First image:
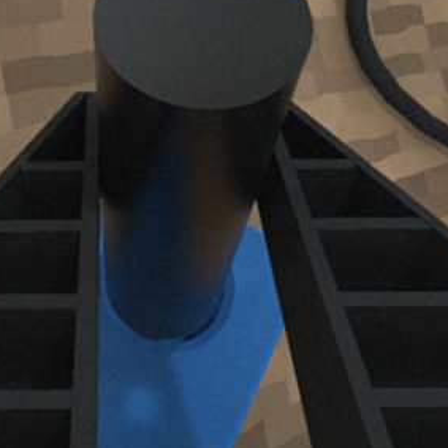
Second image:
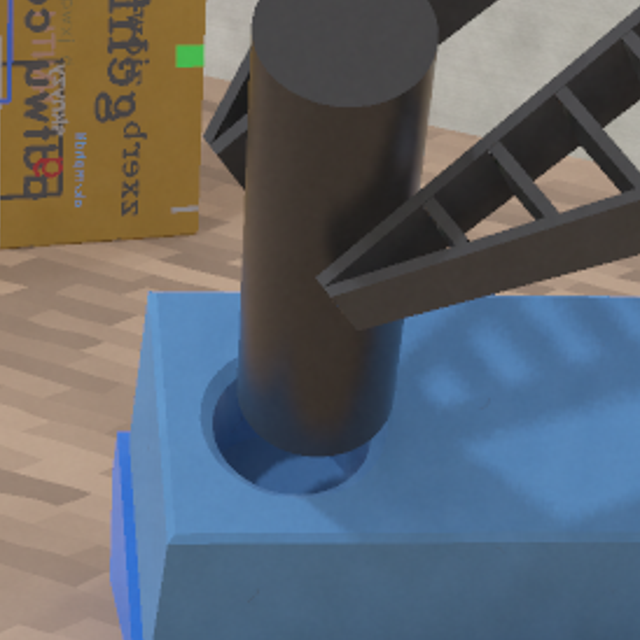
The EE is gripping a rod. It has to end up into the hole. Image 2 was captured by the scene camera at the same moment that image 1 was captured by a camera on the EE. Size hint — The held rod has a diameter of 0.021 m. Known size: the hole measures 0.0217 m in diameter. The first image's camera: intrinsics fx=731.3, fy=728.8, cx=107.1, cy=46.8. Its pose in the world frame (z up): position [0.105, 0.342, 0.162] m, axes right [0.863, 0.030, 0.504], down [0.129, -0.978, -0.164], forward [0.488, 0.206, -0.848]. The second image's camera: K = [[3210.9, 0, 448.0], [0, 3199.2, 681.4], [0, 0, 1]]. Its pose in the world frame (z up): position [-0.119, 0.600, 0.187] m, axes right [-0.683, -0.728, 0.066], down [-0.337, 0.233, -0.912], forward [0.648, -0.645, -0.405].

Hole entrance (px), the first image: (168, 282)
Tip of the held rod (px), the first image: (163, 278)
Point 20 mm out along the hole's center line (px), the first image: (176, 255)
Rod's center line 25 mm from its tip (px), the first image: (171, 224)
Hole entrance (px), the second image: (293, 420)
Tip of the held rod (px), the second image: (315, 389)
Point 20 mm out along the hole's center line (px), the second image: (311, 332)
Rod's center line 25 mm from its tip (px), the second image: (324, 284)
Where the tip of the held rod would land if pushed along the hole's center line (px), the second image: (308, 425)
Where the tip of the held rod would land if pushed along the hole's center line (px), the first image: (160, 289)

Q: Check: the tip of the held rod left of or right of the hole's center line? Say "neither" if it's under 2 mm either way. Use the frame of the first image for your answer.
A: neither

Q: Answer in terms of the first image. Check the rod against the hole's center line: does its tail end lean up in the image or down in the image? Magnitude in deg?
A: 6 degrees up

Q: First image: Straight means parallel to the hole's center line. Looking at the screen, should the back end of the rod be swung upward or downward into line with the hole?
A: downward

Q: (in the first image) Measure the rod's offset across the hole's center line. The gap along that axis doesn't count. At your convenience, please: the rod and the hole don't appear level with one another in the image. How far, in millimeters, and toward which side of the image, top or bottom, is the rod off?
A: Toward the bottom, 1.3 mm

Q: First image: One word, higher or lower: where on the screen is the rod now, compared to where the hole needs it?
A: lower

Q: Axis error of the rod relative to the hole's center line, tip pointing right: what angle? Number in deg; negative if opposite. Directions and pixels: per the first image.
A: 1

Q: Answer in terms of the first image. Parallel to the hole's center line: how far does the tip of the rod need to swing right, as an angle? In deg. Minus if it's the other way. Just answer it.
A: -1

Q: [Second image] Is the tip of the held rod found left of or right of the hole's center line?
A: Right

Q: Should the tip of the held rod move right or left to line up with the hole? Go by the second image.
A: Left
